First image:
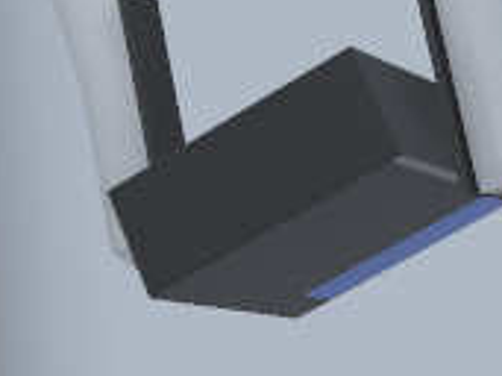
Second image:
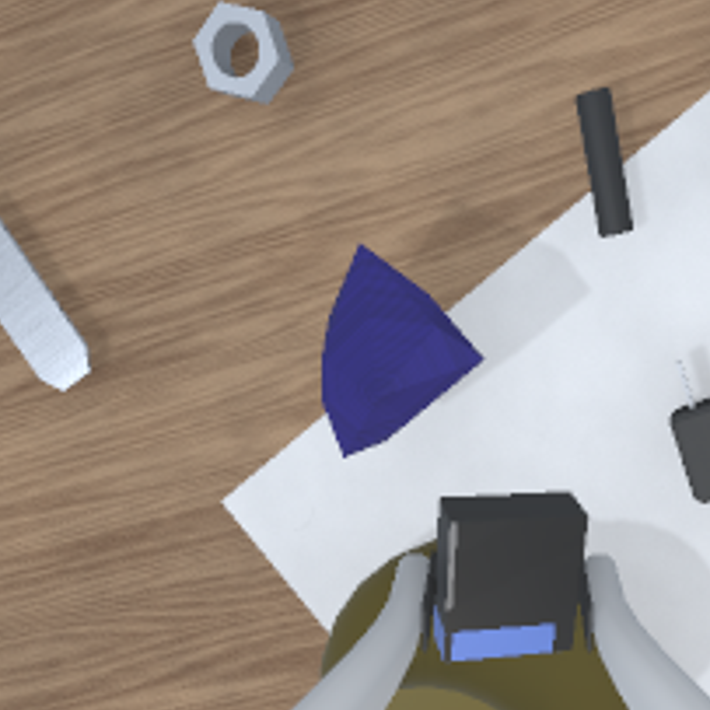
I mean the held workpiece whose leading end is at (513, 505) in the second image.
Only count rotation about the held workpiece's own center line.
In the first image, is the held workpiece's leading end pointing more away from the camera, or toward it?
Toward

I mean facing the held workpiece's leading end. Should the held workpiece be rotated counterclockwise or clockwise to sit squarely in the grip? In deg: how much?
15 degrees clockwise
